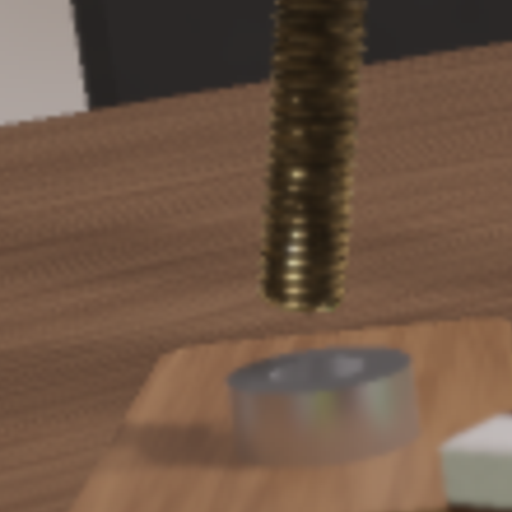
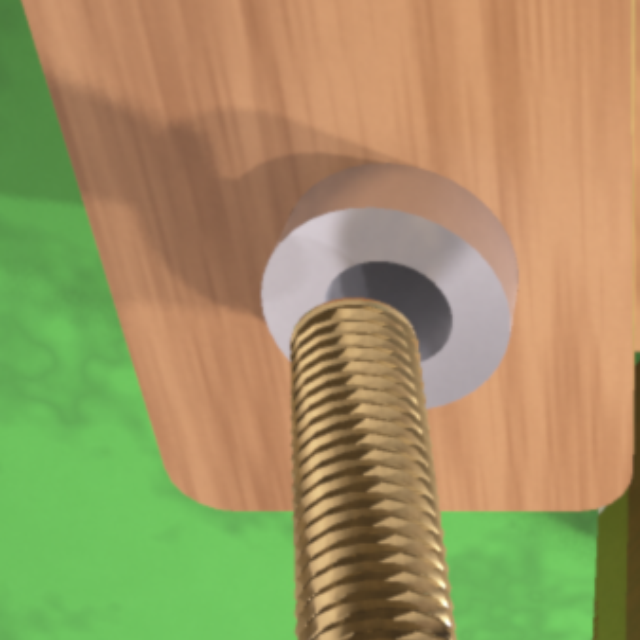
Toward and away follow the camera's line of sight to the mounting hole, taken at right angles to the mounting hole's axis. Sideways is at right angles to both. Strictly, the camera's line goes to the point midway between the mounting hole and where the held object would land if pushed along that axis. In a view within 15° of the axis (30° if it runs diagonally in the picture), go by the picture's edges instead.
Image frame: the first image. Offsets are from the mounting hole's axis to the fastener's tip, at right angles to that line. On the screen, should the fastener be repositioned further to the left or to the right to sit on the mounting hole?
It should be repositioned further to the right.

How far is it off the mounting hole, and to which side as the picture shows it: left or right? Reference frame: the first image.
1.0 mm to the left

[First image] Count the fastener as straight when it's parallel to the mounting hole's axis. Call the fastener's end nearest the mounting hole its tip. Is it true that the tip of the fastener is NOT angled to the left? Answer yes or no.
no

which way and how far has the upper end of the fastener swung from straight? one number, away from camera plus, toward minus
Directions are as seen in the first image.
-8°

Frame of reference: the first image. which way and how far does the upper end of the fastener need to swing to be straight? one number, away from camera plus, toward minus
+8°

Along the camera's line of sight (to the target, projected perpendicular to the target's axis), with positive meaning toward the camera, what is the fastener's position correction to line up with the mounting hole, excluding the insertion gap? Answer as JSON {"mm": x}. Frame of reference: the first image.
{"mm": 2.2}
